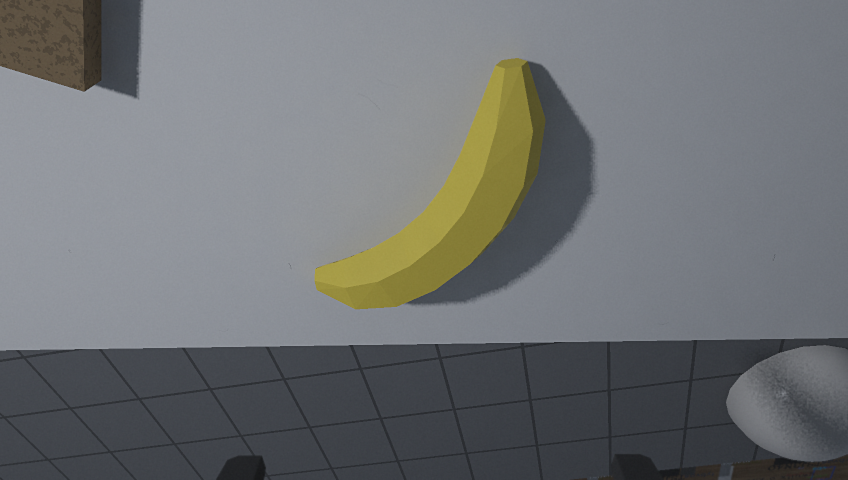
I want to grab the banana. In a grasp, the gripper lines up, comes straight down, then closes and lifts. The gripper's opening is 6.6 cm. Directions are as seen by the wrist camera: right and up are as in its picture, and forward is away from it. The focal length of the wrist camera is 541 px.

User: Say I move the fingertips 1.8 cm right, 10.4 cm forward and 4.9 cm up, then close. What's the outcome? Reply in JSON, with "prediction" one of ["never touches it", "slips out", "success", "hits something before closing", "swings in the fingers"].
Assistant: {"prediction": "slips out"}
